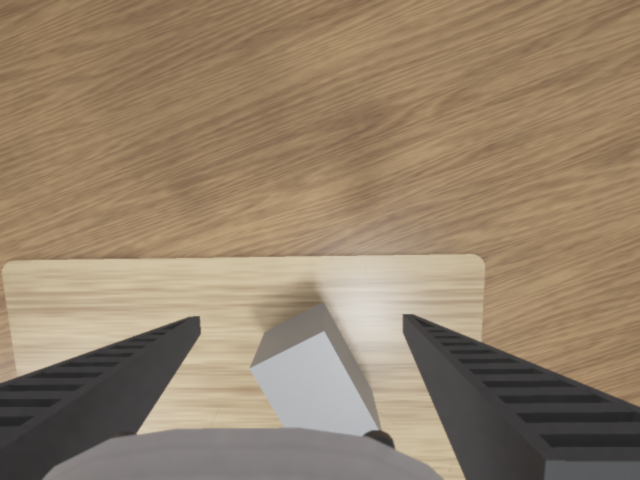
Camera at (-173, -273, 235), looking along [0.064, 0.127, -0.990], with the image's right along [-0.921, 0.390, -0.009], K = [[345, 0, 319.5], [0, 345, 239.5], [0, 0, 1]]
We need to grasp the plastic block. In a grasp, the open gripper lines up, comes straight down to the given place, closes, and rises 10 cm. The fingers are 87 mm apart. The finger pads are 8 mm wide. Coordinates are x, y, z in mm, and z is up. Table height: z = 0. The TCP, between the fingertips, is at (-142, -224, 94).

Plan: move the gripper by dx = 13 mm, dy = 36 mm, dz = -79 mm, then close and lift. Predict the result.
It's held firmly, and lifts cleanly.
